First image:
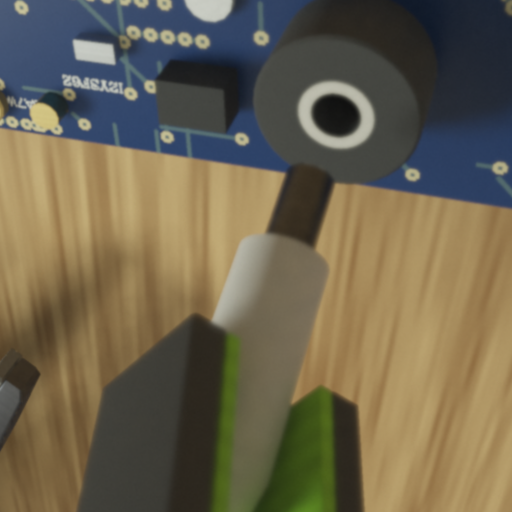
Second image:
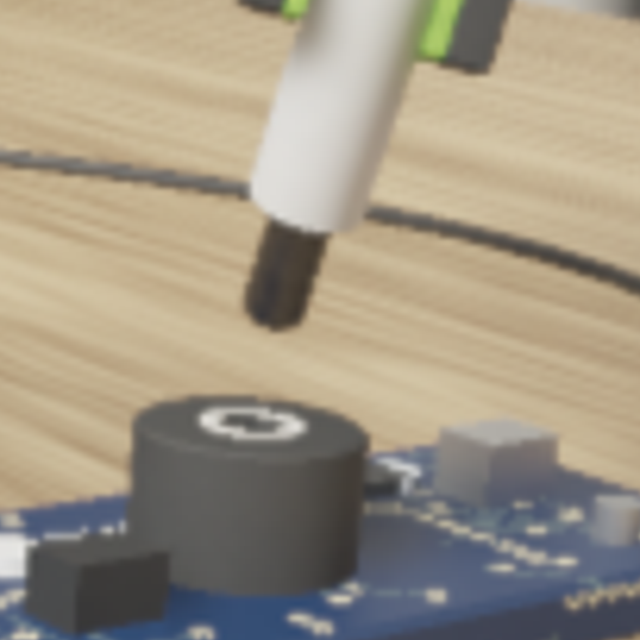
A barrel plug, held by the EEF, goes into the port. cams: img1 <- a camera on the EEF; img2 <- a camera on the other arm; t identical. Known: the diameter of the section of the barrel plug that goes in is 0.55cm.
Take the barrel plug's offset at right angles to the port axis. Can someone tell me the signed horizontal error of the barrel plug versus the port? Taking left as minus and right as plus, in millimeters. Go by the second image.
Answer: +1 mm
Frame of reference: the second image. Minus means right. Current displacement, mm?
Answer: -1 mm
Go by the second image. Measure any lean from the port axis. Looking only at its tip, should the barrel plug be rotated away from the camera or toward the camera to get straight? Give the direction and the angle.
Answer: Toward the camera, 16°
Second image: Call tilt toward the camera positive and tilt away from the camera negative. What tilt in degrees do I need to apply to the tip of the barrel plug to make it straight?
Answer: +16°
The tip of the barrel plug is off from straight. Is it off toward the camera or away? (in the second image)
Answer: away
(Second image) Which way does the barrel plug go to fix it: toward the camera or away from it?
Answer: Away from the camera, 2 mm.
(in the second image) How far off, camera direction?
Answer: 2 mm too close to the camera.
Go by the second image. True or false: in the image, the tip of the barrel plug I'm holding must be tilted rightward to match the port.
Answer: True
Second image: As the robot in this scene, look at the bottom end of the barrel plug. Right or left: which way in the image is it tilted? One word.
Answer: left
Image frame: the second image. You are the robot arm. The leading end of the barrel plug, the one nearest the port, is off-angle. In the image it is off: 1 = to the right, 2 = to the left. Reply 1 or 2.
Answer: 2
